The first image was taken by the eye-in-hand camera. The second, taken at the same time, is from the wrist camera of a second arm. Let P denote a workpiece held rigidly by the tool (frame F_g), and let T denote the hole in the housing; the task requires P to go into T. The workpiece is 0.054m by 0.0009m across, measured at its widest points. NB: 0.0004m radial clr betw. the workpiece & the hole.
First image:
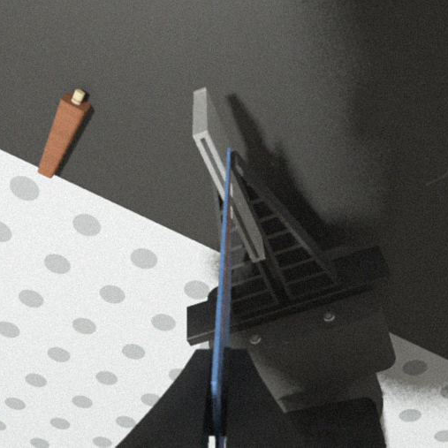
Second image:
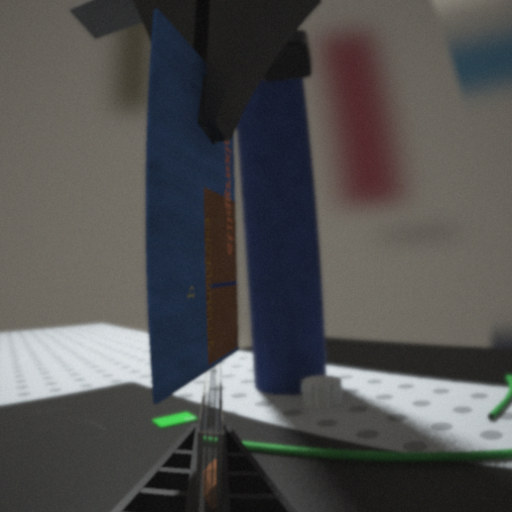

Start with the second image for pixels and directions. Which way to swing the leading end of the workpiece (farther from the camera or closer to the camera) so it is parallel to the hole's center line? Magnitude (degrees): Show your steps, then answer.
Leading end at (206, 371)
50 mm back along its center line: (201, 179)
If it were straight, that would be at (217, 179)
The difference has a component of 0.3 px farther from the camera
At about 0.87 px/mm, that's 0.3 / 0.87 = 0.3 mm
Its rear end leans asin(0.3 / 50) = 0° that way
=> 0°

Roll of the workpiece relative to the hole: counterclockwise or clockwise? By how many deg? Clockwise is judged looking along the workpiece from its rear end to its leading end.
20° clockwise

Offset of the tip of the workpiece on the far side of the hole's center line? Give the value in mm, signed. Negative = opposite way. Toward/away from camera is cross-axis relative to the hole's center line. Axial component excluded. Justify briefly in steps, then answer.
The second image: leading end at (206, 371), hole at (212, 387)
The first image: leading end at (229, 216), hole at (232, 203)
Let g be the gap along the axis, d the offset away from the second image's camera, and s the offset to the right in the second image
s ≈ -1.9 mm
In the second image it looks 4.1 mm out along the axis: 0.95 g + 0.3 d = 4.1
In the first image it looks 4.4 mm out along the axis: 0.56 g - 0.79 d - 0.24 s = 4.4
Solving: g = 4.8 mm, d = -1.6 mm
=> -1.6

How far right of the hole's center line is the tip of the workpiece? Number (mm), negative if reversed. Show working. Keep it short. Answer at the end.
Leading end at (206, 371), hole at (212, 387)
Gap along the axis ≈ 4.8 mm
Pushed straight in, it lands at (205, 389)
Its miss has a component of 7.2 px left
Scale that way ≈ 3.77 px/mm
Offset = 7.2 / 3.77 = 1.9 mm
=> -1.9

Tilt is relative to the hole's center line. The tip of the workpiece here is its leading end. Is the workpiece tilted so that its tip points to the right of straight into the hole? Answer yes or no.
yes

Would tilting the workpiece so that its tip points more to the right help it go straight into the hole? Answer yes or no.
no
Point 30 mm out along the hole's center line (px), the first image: (237, 258)
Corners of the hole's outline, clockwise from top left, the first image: (200, 140), (205, 139), (259, 256), (255, 257)
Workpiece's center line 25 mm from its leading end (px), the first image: (227, 265)
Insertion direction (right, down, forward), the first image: [-0.08, -0.56, 0.82]
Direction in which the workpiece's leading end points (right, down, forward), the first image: [0.00, -0.59, 0.81]
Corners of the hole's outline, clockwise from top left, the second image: (211, 363), (216, 363), (215, 427), (206, 426)
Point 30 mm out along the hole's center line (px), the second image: (218, 275)
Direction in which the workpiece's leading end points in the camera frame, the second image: [0.02, 1.00, 0.04]
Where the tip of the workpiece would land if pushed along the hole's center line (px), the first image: (228, 208)

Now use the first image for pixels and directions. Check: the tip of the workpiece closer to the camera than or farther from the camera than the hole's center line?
Farther

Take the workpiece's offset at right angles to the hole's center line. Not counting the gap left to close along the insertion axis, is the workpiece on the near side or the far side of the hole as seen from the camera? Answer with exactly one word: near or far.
far
